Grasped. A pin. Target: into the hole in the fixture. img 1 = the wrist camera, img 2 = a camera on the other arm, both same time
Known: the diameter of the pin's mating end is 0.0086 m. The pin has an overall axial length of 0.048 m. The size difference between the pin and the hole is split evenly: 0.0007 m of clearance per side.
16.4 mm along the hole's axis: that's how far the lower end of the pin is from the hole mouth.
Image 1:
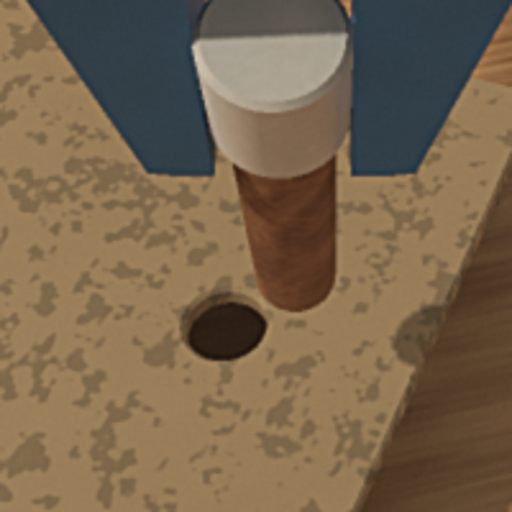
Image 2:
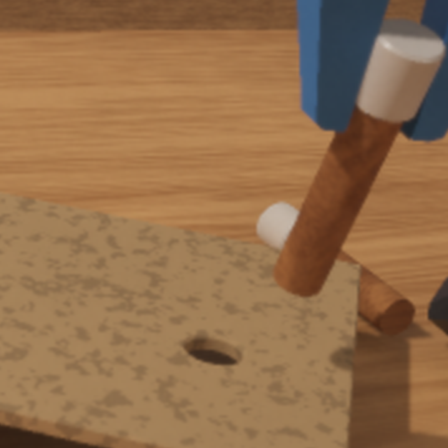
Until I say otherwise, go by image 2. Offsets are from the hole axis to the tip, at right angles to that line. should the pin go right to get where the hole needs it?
no
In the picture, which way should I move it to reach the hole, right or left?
left
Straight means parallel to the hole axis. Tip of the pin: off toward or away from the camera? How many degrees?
Away, 15°
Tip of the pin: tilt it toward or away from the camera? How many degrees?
Toward, 15°
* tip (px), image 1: (295, 273)
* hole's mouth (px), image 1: (225, 323)
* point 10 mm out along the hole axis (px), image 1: (213, 275)
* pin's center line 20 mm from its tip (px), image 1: (288, 201)
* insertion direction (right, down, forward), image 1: [0.06, 0.56, 0.82]
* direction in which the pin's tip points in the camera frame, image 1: [0.00, 0.30, 0.96]
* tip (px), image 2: (297, 278)
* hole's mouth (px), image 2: (214, 349)
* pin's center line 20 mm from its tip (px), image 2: (340, 187)
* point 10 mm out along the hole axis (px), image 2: (224, 297)
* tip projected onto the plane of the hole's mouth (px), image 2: (278, 364)
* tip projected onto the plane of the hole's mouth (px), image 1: (307, 355)
